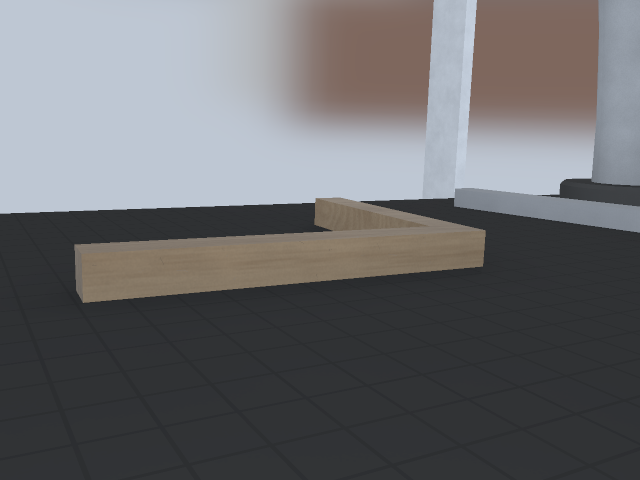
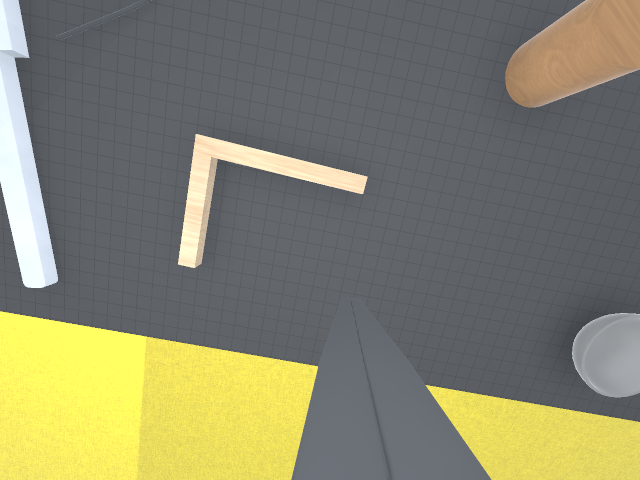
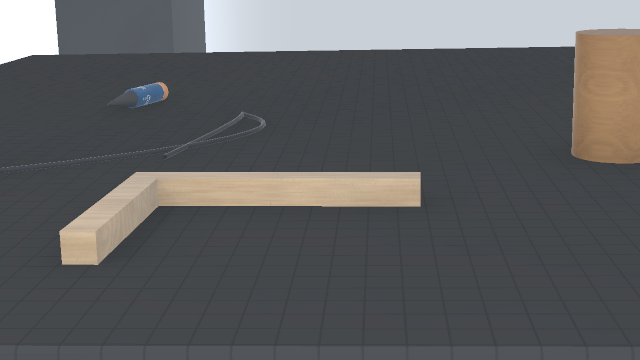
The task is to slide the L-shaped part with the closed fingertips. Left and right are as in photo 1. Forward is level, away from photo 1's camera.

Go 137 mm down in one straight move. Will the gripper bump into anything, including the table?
Yes
